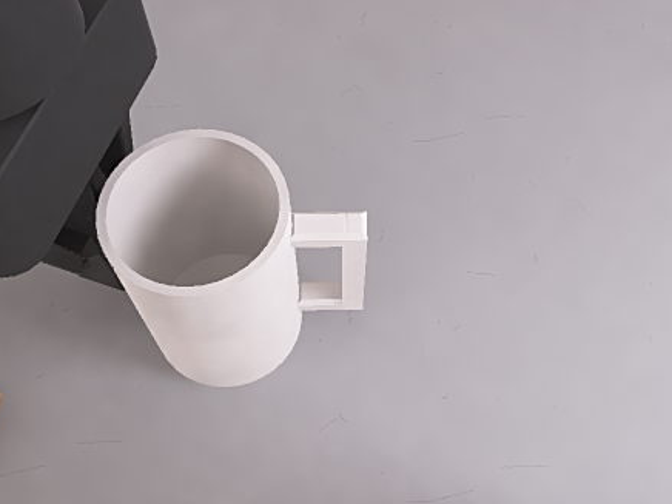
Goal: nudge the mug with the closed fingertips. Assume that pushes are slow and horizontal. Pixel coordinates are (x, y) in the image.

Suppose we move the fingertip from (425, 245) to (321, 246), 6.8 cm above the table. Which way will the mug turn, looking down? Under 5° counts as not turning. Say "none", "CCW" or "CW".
none
